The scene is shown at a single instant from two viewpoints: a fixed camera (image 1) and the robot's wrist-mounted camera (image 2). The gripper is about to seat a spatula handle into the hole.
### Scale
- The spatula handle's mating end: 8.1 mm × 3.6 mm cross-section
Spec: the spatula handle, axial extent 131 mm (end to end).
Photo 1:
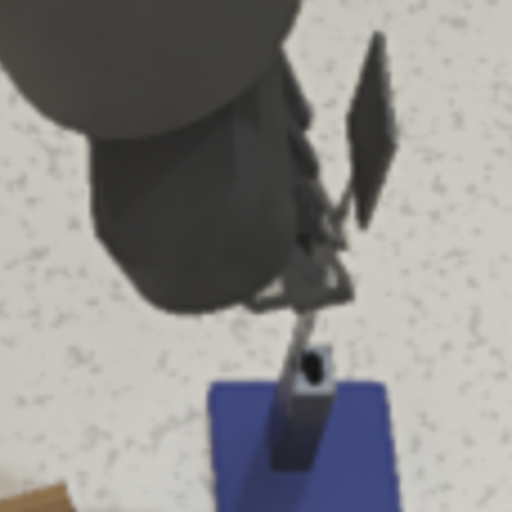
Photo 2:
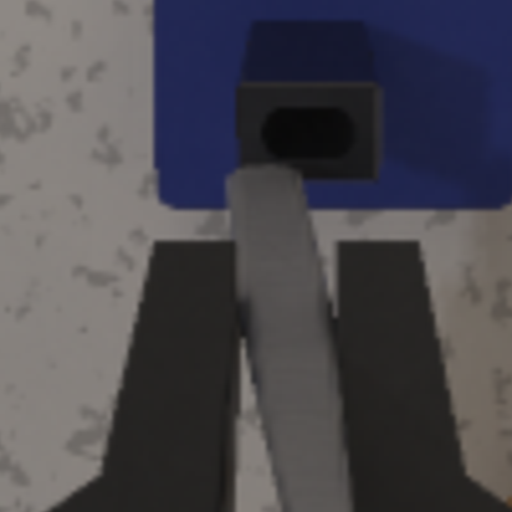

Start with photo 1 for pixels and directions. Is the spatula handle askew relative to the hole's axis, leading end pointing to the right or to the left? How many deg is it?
Left, 1.2°

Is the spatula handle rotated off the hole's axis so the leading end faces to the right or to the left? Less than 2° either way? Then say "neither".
neither

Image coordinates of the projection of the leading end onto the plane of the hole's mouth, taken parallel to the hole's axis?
(295, 351)

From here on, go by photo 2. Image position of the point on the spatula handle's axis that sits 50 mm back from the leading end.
(287, 325)

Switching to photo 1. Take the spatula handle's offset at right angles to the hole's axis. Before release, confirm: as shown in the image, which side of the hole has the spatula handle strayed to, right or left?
Left

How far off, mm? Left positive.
5.6 mm

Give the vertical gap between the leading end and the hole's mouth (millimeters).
2.5 mm

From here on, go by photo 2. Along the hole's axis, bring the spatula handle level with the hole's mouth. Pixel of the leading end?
(263, 169)

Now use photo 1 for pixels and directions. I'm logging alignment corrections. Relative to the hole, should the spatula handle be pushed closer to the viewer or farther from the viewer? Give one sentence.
It should be pushed closer to the viewer.

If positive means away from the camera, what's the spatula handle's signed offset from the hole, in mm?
+3.4 mm

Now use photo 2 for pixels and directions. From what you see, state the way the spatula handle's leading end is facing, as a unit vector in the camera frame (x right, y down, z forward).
[-0.07, -0.14, 0.99]

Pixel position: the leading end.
(263, 174)

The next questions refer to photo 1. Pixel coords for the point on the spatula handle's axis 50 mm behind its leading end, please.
(327, 258)

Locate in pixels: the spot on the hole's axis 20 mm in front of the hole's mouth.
(324, 330)

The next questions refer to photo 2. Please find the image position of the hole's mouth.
(308, 133)

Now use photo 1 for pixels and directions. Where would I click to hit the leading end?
(297, 346)

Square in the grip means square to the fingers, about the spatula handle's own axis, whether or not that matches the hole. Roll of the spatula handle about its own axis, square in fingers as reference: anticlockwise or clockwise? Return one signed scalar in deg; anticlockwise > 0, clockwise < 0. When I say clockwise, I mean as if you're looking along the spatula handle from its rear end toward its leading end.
0.5

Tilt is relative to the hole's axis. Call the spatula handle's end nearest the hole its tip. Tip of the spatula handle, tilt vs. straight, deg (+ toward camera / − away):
-3.6°

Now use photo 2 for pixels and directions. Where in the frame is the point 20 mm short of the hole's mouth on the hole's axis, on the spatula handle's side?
(308, 177)

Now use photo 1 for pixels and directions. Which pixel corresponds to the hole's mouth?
(312, 368)

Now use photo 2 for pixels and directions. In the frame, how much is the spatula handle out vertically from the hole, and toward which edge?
4.1 mm, toward the bottom edge

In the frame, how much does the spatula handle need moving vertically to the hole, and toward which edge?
4.1 mm, toward the top edge
